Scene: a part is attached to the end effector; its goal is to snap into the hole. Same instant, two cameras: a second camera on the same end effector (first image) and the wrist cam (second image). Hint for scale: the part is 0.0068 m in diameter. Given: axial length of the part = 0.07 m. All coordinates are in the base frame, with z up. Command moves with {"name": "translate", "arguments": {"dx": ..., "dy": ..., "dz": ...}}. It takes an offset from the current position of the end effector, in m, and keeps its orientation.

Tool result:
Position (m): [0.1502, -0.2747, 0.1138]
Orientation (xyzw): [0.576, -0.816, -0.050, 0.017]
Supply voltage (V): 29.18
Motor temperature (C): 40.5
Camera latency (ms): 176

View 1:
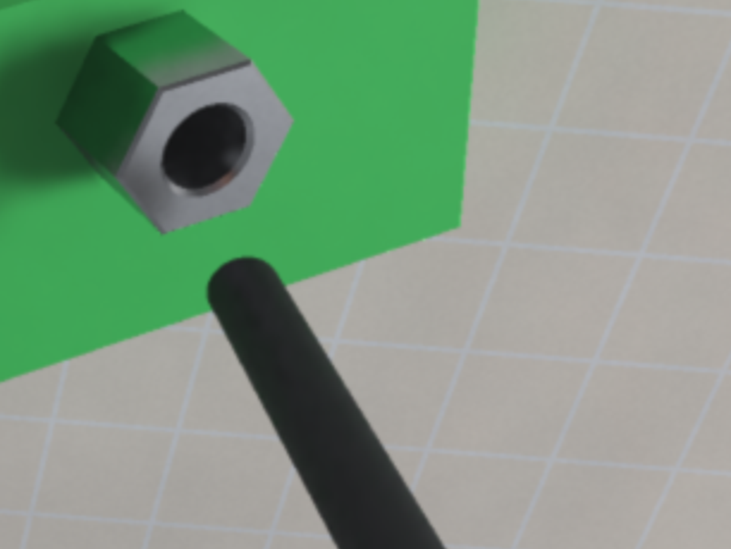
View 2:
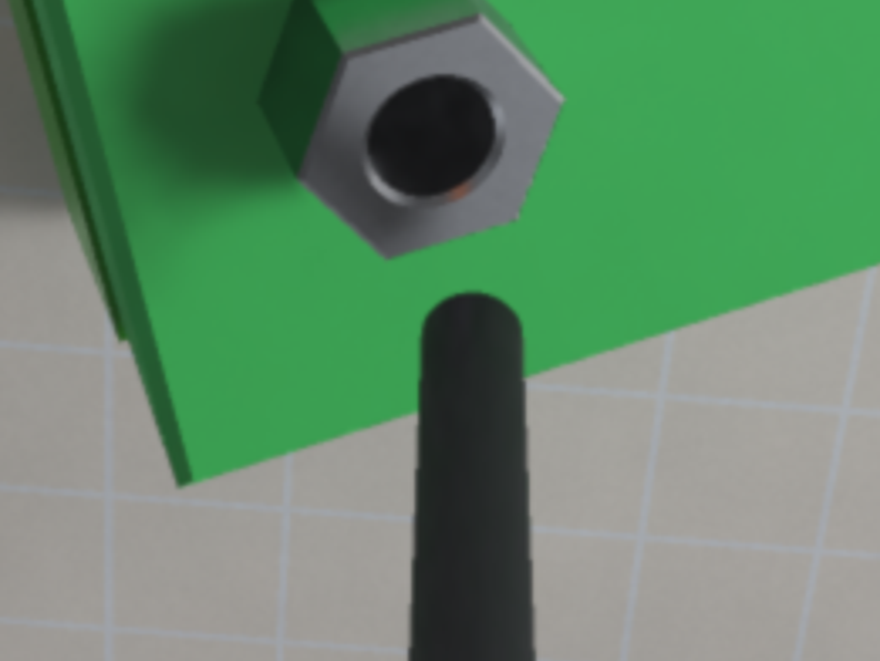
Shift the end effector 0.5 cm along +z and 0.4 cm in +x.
{"name": "translate", "arguments": {"dx": 0.0040, "dy": 0.0000, "dz": 0.0050}}
